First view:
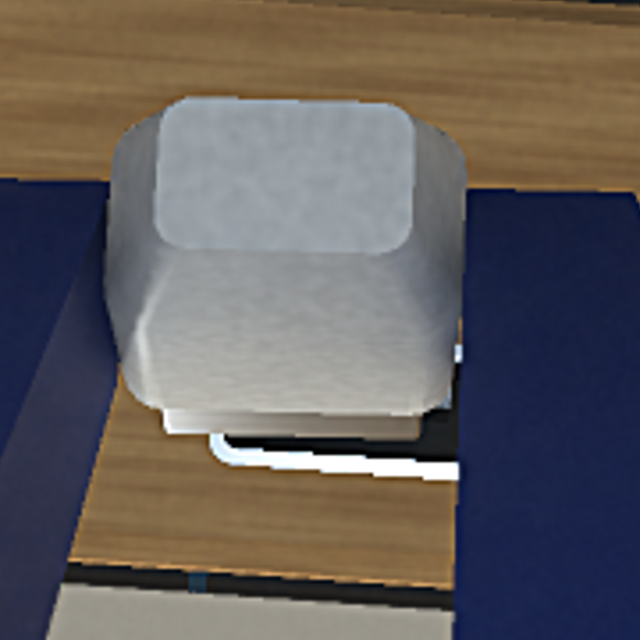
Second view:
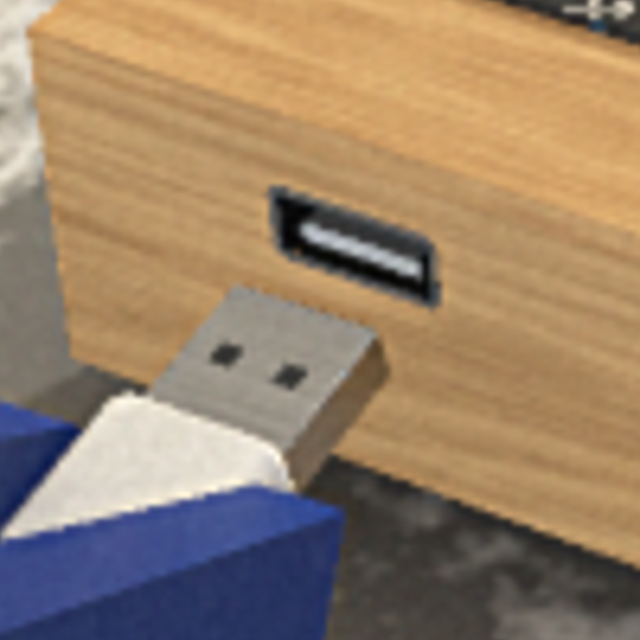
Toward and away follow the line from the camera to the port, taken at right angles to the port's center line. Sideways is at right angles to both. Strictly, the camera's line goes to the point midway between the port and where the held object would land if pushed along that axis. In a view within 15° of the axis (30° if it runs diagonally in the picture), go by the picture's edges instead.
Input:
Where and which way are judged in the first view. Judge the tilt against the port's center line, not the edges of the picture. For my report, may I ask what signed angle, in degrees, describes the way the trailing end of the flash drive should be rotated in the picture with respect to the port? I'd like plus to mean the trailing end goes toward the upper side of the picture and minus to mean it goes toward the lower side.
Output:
-11°

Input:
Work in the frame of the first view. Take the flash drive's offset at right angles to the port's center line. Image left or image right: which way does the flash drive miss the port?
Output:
Image left

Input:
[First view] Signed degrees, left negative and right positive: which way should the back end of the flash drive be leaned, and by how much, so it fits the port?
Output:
-2°

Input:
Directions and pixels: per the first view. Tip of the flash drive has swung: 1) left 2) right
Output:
1

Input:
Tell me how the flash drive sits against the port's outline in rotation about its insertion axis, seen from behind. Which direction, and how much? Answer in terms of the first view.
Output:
Counterclockwise, 3 degrees

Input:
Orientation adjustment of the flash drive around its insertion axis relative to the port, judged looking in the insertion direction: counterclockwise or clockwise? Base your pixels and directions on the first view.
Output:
clockwise
